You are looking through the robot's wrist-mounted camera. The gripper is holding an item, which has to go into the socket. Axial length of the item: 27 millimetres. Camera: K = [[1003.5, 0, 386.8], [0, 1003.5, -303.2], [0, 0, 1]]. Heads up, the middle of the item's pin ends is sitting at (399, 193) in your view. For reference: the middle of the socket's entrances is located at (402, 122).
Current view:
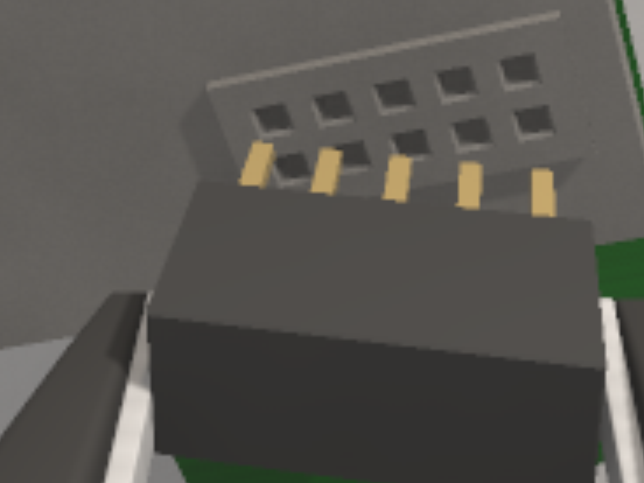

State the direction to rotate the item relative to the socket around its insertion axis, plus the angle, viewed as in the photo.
counterclockwise, 16°
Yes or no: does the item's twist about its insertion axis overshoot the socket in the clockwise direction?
Yes
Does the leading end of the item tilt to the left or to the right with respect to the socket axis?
Right
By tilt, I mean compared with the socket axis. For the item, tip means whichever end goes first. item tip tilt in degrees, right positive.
5
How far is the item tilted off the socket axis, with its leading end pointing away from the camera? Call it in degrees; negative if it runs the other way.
3
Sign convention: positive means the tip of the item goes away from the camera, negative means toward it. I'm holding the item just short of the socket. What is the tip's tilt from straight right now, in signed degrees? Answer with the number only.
3
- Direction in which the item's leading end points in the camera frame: [0.12, -0.27, 0.96]
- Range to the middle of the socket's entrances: 13.8 cm
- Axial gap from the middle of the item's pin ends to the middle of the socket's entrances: 11.3 mm
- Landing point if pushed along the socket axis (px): (402, 122)
